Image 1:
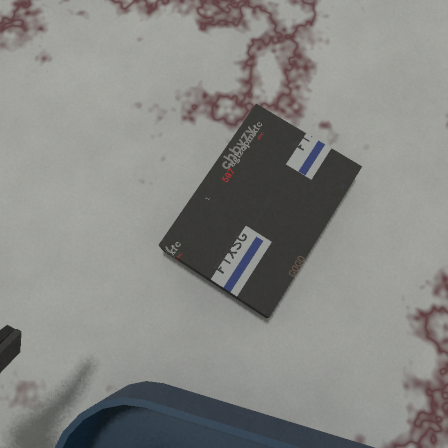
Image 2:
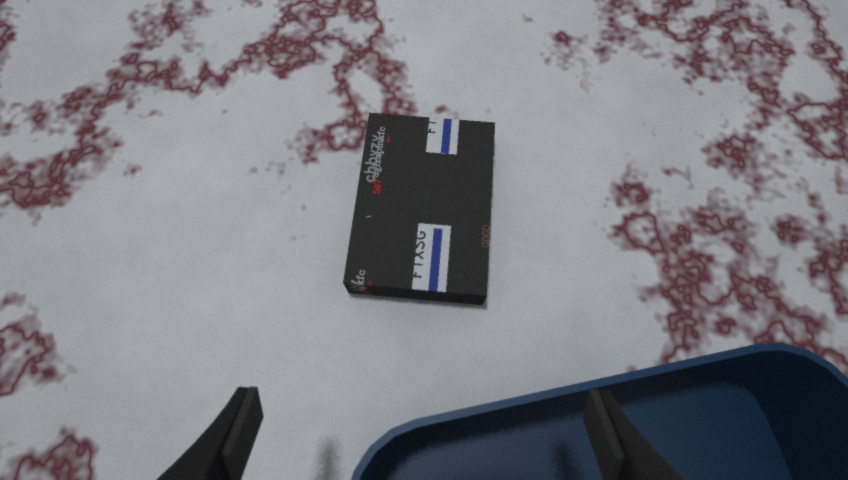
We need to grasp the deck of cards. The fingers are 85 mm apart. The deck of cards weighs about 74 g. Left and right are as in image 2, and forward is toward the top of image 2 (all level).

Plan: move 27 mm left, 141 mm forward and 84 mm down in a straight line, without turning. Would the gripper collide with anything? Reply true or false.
true
